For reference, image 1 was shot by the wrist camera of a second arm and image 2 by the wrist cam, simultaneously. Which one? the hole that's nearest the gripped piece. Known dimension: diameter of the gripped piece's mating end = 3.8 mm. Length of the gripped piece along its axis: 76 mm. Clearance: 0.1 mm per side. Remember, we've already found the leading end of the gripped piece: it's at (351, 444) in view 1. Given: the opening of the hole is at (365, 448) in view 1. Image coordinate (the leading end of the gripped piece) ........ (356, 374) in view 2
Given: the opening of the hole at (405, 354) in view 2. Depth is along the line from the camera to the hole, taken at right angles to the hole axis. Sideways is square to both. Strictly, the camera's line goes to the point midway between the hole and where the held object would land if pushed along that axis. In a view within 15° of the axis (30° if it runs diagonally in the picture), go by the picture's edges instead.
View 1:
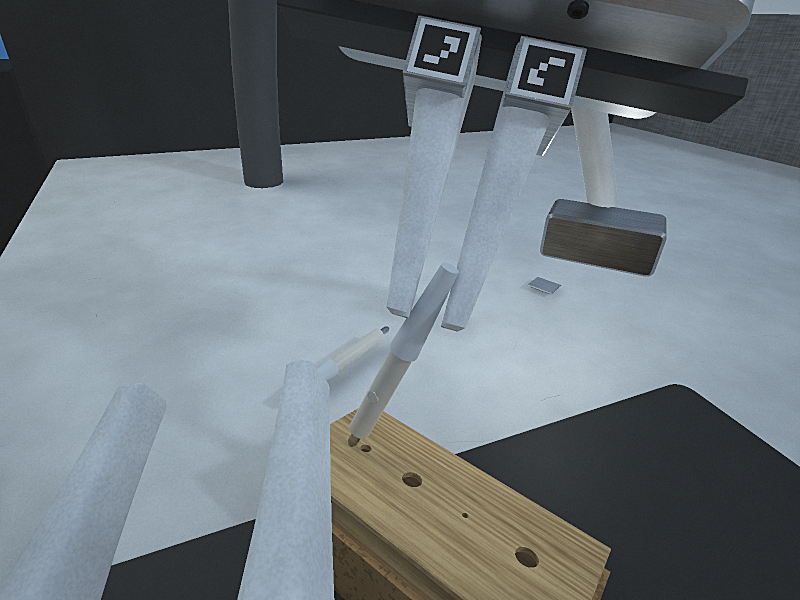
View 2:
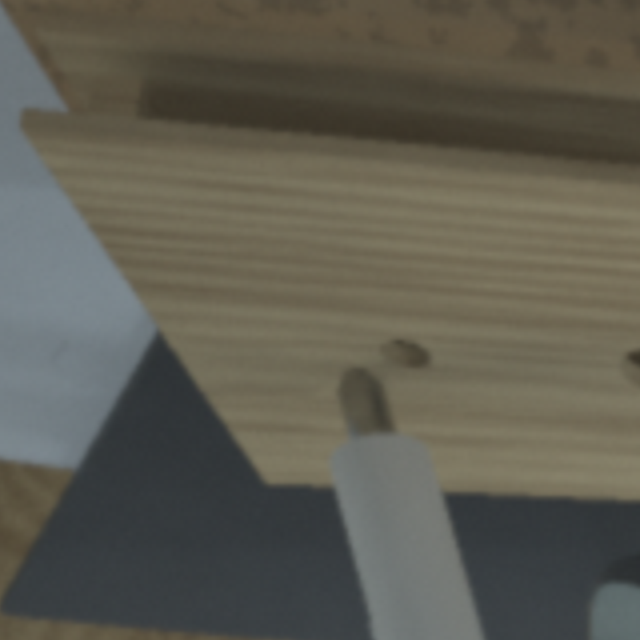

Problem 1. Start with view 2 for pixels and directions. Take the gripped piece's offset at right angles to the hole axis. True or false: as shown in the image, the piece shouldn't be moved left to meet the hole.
True
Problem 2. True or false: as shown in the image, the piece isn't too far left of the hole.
False
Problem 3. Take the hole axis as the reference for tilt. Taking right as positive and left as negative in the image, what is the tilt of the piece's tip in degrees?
-16°
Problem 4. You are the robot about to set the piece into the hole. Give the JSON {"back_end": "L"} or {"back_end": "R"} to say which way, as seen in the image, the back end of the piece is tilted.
{"back_end": "R"}
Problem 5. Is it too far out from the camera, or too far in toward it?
Too far out from the camera, 4.0 mm.
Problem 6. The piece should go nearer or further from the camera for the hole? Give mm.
Nearer, 4.0 mm.
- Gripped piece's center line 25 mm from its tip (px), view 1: (378, 396)
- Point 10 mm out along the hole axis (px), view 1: (370, 425)
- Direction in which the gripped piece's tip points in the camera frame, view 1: [-0.39, 0.77, 0.50]
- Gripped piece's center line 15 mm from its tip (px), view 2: (400, 531)
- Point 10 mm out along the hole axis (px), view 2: (396, 462)
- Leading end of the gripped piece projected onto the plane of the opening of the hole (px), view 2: (357, 370)
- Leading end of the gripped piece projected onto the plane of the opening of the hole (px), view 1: (351, 445)
